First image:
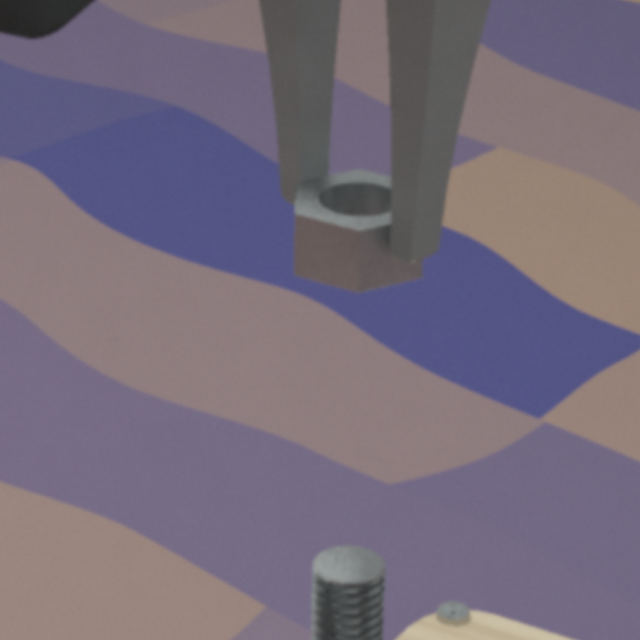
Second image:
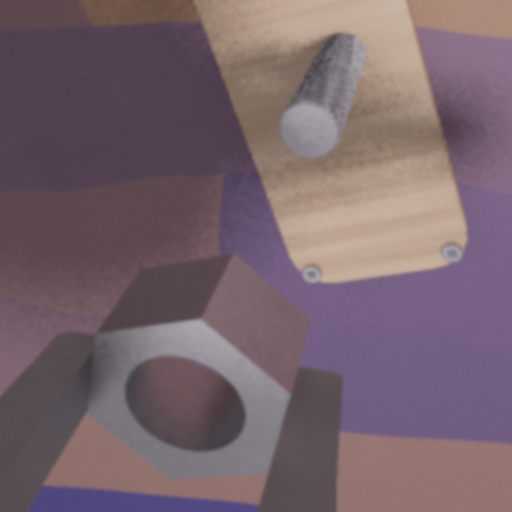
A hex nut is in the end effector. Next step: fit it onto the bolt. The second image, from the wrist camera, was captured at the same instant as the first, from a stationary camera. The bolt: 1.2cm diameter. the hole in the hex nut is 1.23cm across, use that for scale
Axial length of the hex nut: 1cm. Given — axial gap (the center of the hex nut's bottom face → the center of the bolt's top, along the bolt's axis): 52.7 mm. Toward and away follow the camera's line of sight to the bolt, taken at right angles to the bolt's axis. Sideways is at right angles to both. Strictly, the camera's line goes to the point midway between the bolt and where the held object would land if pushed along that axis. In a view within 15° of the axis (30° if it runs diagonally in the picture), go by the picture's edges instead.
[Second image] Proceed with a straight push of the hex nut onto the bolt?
Yes. It's lined up and straight, so push it straight on.
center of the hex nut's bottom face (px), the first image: (357, 261)
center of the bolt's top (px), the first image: (349, 563)
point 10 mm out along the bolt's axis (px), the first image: (350, 508)
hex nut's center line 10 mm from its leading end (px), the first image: (359, 200)
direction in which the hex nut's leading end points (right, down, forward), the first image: [-0.01, 0.85, 0.53]
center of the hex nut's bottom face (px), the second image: (218, 330)
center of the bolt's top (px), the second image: (308, 131)
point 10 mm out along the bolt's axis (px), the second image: (297, 156)
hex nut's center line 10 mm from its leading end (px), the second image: (185, 403)
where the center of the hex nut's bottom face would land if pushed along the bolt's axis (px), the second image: (308, 131)
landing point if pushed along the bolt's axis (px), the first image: (348, 563)
